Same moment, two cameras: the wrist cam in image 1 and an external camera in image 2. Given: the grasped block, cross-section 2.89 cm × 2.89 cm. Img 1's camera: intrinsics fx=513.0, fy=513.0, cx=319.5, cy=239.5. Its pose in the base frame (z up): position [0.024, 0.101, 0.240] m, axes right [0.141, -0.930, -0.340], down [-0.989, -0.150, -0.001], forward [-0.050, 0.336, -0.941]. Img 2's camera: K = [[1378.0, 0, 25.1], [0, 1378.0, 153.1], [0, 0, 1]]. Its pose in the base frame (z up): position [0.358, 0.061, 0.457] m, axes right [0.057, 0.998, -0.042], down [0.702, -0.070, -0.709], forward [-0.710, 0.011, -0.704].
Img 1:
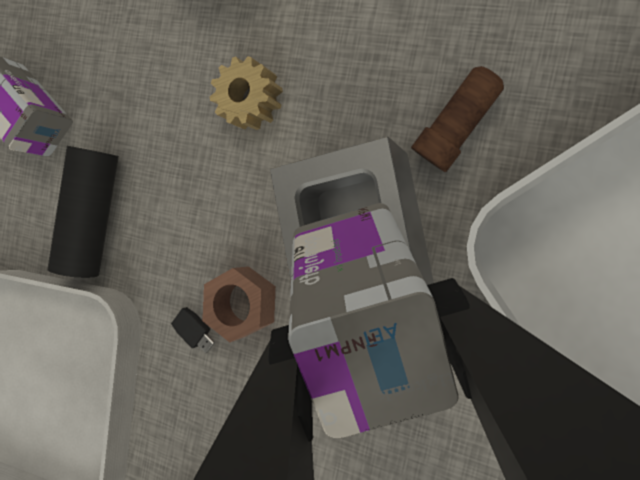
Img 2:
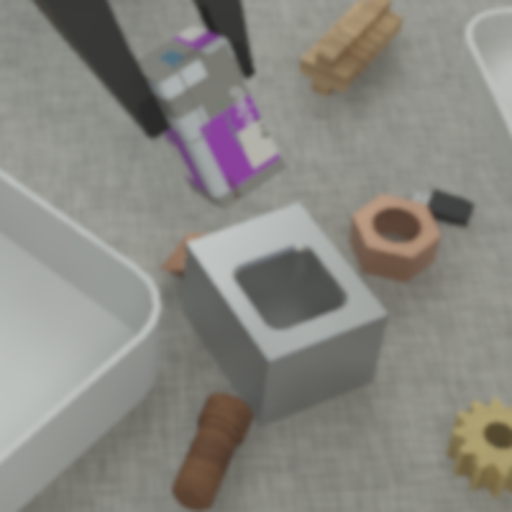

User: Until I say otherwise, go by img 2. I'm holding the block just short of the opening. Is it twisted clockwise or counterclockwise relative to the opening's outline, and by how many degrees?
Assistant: Counterclockwise, 2.3 degrees.
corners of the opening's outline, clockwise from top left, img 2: [231, 270], [304, 243], [349, 302], [274, 331]
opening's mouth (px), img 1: [340, 218]
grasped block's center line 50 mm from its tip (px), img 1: [373, 357]
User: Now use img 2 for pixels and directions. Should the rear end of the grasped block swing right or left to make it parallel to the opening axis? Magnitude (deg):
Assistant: right, 27.9 degrees
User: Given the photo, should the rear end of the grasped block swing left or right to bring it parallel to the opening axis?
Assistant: right
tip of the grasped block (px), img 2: [237, 177]
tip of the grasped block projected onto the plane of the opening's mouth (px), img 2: [228, 268]
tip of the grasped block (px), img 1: [352, 258]
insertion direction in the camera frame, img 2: [0.04, 0.71, 0.70]
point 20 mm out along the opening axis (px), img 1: [323, 216]
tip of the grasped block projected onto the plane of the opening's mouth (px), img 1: [388, 254]
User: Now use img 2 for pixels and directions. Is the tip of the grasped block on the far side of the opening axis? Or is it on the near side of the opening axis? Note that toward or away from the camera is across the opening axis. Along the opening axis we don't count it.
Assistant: far side
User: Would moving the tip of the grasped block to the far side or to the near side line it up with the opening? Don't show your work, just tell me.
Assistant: near side
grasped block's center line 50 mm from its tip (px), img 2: [181, 63]
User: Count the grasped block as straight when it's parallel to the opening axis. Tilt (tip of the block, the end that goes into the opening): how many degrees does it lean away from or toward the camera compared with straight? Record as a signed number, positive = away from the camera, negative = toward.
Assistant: -13.4°
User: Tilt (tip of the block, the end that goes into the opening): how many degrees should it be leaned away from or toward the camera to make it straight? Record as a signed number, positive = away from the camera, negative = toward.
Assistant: 13.4°
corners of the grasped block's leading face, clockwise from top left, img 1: [290, 229], [386, 200], [410, 286], [320, 312]
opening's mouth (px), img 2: [289, 286]
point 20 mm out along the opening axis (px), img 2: [294, 251]
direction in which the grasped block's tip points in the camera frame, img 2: [0.45, 0.81, 0.38]
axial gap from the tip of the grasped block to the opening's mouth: 51 mm
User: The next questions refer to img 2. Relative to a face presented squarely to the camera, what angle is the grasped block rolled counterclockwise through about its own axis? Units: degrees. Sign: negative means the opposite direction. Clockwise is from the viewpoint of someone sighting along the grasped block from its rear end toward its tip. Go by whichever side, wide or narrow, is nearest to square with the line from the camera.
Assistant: +16.5
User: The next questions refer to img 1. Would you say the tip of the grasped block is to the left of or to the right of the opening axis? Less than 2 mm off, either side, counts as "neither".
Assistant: right
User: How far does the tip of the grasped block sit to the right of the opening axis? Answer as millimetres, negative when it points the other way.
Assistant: +20
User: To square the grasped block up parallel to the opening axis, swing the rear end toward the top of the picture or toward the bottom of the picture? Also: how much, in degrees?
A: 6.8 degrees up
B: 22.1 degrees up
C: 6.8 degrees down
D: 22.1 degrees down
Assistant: B
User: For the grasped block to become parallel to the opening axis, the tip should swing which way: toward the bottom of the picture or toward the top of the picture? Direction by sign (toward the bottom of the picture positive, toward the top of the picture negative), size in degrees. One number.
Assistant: +22.1
